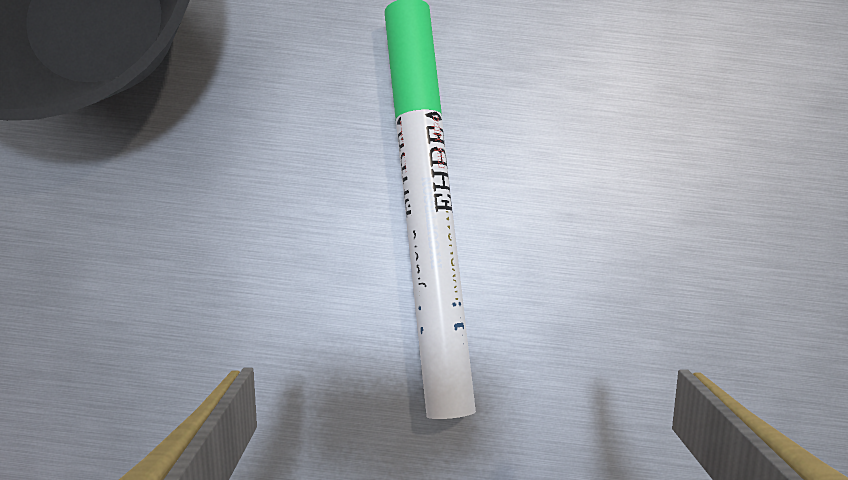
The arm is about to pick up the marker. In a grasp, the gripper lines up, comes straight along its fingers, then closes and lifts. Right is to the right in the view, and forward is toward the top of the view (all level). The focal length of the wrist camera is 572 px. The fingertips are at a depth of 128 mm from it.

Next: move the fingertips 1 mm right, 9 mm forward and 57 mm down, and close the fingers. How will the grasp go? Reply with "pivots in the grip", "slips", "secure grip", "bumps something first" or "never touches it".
secure grip

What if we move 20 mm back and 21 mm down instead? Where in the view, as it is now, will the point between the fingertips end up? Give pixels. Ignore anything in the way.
(459, 466)

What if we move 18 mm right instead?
(544, 398)

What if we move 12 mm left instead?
(411, 398)

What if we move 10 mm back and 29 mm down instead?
(457, 420)
